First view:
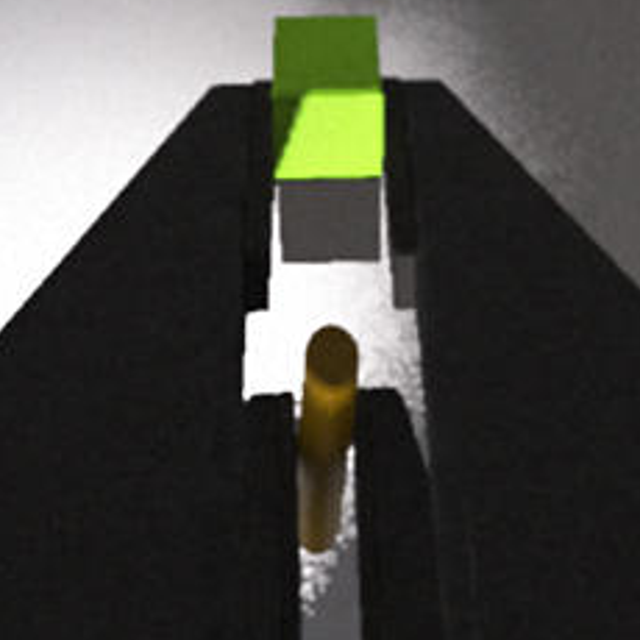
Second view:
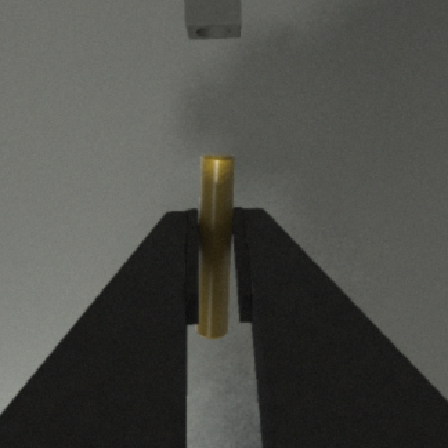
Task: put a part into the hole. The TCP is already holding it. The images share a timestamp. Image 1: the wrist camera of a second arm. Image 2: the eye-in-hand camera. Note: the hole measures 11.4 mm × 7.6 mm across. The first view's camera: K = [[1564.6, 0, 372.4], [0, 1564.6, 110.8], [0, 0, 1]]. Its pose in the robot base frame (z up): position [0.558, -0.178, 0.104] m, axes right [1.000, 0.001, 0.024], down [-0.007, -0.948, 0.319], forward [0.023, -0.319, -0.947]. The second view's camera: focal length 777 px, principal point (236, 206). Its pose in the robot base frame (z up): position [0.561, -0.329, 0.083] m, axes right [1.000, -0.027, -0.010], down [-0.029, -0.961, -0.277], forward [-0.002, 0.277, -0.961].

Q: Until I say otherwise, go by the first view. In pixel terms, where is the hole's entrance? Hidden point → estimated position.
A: (329, 222)
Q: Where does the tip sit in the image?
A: (332, 354)
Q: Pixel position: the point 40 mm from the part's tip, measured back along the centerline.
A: (315, 521)
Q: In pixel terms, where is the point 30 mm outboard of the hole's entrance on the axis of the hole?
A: (334, 402)
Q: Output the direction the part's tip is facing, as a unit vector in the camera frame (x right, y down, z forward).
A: [0.08, -0.72, -0.69]
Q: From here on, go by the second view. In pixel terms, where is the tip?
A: (218, 154)
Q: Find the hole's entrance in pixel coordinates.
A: (214, 32)
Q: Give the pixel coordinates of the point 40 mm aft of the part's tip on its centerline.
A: (212, 329)
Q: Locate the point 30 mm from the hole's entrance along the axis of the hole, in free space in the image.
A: (219, 173)
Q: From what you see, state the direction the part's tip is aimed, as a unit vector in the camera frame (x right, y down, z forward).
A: [0.04, -0.99, -0.17]
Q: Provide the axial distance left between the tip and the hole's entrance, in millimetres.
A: 26 mm
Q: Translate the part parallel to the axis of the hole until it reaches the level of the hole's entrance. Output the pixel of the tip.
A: (213, 36)
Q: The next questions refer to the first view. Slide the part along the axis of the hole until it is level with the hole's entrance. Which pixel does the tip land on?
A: (328, 199)
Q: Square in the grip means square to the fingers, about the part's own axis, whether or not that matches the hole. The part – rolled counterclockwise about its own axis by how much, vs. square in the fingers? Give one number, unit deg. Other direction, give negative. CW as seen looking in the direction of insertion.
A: 0
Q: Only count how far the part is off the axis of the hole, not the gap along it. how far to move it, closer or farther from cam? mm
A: closer, 4 mm
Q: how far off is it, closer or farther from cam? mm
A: farther, 4 mm
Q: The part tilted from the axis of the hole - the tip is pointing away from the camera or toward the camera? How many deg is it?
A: Toward, 8°
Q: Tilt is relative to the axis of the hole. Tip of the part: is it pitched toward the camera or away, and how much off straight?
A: Toward, 8°
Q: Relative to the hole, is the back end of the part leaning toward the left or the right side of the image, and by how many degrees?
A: Toward the left side, 4 degrees
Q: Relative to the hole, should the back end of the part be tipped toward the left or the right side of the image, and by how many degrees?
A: Toward the right side, 4 degrees
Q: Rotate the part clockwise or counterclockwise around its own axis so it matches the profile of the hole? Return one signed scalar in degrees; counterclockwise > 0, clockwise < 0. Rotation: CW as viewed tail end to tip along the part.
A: 1
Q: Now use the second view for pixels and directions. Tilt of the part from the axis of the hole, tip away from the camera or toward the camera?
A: Toward
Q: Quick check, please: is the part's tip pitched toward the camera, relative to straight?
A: Yes
